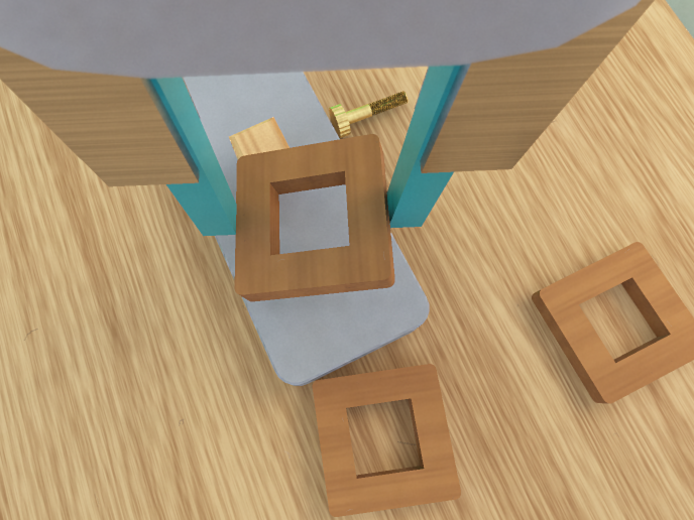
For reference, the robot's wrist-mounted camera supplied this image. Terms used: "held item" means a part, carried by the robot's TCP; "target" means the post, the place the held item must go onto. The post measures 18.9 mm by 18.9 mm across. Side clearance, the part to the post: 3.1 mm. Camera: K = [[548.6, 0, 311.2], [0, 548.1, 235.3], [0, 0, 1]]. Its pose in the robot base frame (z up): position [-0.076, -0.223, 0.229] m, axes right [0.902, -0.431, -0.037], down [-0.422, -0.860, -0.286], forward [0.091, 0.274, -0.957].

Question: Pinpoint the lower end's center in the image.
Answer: (315, 223)
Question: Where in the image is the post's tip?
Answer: (260, 144)
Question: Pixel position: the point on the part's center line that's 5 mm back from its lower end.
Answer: (311, 218)
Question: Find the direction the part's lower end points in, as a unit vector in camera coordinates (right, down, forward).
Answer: [0.27, 0.34, 0.90]
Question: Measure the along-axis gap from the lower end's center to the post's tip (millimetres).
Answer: 14.0 mm
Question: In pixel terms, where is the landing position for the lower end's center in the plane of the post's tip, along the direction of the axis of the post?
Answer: (316, 235)
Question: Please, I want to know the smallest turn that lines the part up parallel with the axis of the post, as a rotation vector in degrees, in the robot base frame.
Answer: [9, 10, 0]
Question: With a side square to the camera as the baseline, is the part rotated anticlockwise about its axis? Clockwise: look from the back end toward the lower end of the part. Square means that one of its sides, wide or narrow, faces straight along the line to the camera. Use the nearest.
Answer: No
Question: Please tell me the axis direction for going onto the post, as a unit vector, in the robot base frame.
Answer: [0.00, 0.00, -1.00]
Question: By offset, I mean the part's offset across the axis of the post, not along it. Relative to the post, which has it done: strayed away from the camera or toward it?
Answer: toward
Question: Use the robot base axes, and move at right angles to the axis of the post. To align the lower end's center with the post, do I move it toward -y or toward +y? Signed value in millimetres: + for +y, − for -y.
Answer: 41.3
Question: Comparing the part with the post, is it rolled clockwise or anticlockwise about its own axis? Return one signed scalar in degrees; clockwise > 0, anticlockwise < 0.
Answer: 23
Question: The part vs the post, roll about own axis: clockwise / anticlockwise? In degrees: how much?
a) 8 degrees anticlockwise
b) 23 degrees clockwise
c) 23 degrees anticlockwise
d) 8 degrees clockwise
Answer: b
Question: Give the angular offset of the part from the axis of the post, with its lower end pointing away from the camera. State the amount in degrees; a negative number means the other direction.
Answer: -6
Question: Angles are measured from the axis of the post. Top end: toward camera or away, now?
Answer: away
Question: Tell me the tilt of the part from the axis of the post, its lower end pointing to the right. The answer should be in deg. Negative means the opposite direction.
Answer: 12
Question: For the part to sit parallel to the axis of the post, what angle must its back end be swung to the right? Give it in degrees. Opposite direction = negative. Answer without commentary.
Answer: 12
